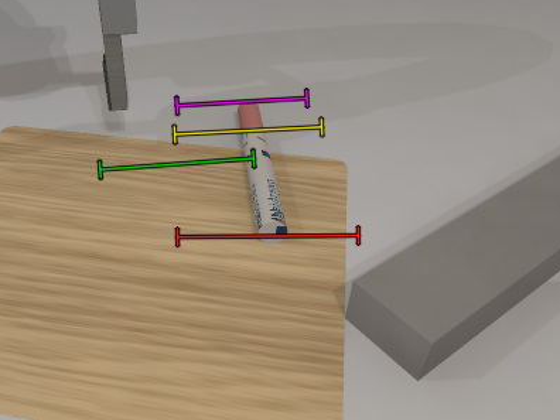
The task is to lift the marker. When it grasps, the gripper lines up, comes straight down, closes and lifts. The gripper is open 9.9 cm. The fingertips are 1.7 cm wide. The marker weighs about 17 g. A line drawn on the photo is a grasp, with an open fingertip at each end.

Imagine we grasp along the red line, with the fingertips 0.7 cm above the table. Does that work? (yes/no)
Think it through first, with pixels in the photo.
Open fingertips: [177, 237] and [358, 235]
Way in: clear.
The fingers overlap it by 0.9 cm from their tips.
Width at the pads: 1.5 cm
Once gripped, the pads press on it head-on.
Weight: about 17 g
Center of mass: [258, 161], 6.8 cm horizontally from the middle of where it's gripped
The pads can hold that.
Answer: yes
